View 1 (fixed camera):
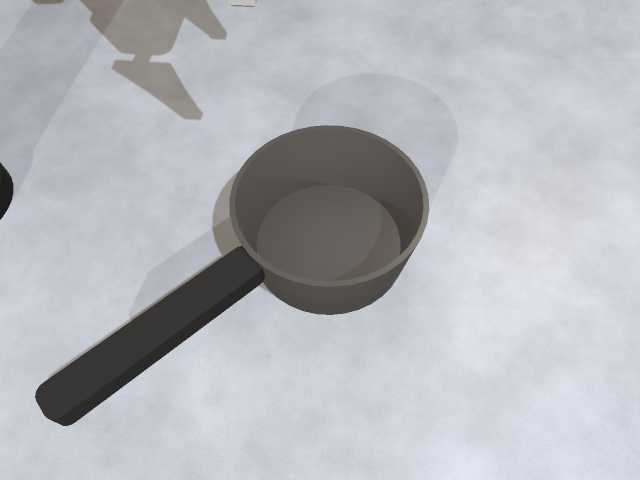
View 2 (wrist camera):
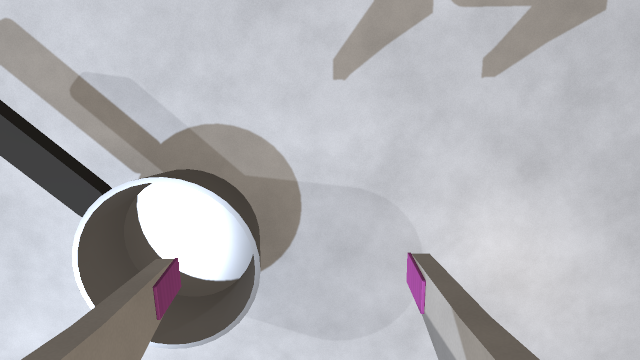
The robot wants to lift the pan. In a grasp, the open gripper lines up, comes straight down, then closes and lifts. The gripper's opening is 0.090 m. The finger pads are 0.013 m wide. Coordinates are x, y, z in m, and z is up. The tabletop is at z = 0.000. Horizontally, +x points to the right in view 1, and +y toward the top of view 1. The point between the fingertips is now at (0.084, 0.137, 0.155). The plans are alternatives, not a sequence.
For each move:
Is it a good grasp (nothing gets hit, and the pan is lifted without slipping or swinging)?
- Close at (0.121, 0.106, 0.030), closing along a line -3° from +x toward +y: No
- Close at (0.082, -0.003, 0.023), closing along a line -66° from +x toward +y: No
